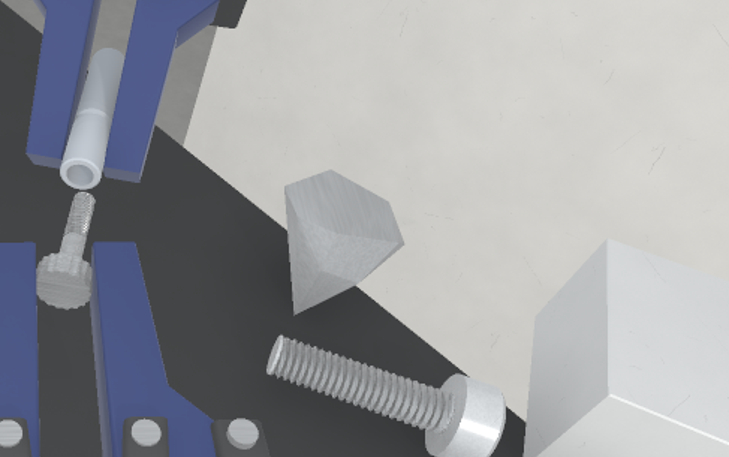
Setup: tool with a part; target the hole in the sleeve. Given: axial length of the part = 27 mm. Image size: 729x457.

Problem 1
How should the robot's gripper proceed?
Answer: Shift the part 2.3 mm left and 4.5 mm towards the camera. Then slide it straight in.

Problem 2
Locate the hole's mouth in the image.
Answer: (79, 175)

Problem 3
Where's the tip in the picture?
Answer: (84, 199)

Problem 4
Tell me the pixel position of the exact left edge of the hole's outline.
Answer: (66, 171)

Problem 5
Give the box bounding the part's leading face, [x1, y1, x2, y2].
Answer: [73, 191, 94, 207]

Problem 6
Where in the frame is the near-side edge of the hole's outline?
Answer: (82, 164)

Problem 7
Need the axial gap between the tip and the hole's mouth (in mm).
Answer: 2.6 mm

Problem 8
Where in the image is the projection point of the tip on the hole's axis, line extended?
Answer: (77, 182)
